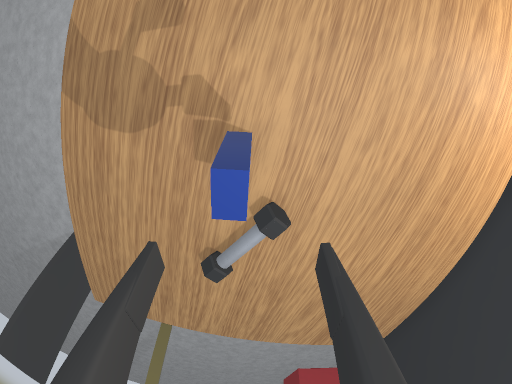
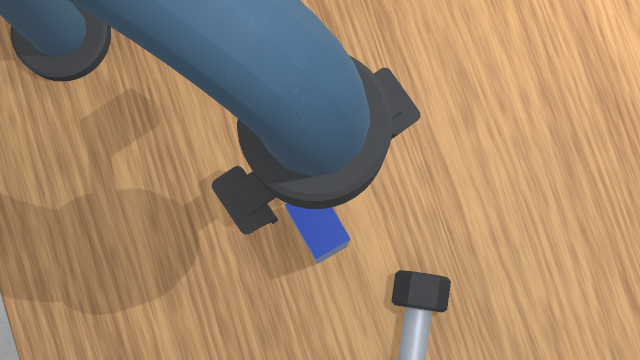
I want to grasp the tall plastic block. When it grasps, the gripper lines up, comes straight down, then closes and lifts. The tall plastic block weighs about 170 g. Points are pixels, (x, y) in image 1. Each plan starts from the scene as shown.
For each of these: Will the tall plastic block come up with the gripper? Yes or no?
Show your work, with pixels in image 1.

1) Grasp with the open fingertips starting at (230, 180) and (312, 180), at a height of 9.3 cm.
Way in: a finger hits the tall plastic block at (225, 185).
Answer: No

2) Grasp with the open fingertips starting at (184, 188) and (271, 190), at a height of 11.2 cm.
Way in: clear.
The fingers overlap it by 0.9 cm from their tips.
Width at the pads: 3.2 cm
Once gripped, the pads press on it head-on.
Weight: about 170 g
Center of mass: (235, 168), 0.2 cm horizontally from the middle of where it's gripped
The pads can hold that.
Answer: Yes

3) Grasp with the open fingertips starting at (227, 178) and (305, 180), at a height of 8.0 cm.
Way in: a finger hits the tall plastic block at (221, 189).
Answer: No

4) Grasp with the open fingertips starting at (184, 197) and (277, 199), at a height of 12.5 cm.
Way in: clear.
Between the pads: nothing. They close 0.4 cm short of it.
Answer: No
